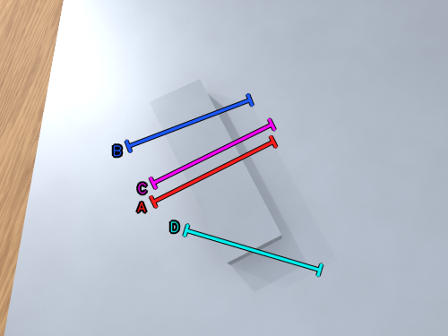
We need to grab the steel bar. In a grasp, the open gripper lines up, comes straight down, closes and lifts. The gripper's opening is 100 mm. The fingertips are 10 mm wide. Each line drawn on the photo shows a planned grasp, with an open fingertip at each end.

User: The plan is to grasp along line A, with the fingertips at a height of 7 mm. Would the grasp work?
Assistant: Yes.
